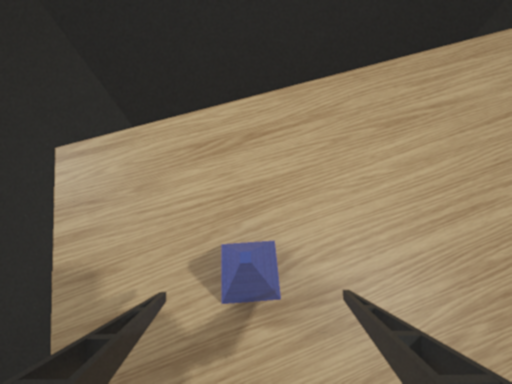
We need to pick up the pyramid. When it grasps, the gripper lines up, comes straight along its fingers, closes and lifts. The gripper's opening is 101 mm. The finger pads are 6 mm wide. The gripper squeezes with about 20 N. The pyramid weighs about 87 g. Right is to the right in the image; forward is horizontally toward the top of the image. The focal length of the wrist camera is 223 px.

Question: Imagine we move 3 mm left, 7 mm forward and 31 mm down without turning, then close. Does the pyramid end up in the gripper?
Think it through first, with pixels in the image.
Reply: Open fingertips: (179, 285) and (321, 283)
Their height above the table: 54 mm
Way in: clear.
The fingers overlap it by 1 mm from their tips.
They only catch its edge, so the first finger pushes it aside.
Answer: No.

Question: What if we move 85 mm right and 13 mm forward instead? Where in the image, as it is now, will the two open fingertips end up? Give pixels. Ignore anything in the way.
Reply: (313, 272) and (482, 271)

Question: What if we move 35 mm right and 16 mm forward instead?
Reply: (229, 266) and (396, 265)
